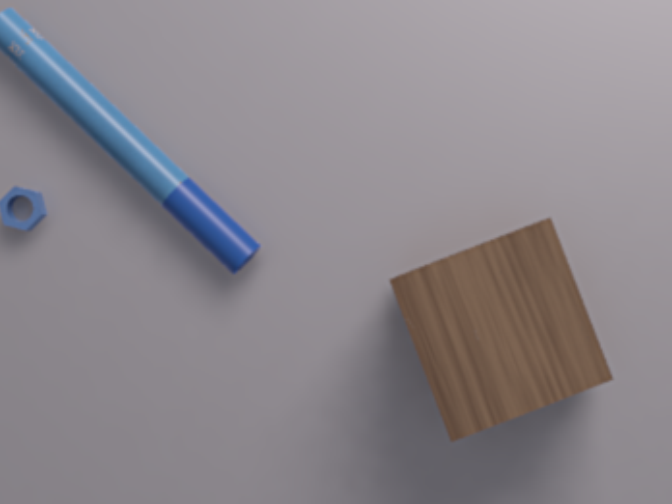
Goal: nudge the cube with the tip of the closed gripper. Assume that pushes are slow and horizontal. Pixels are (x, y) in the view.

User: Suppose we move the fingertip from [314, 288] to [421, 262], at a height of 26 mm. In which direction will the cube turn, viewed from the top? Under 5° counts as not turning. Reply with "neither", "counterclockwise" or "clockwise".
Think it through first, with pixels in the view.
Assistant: In the view, it goes mostly right.
The center of mass is at [499, 324].
The push's line passes above the center of mass.
Pushing right, above the center of mass, turns it clockwise.
Answer: clockwise
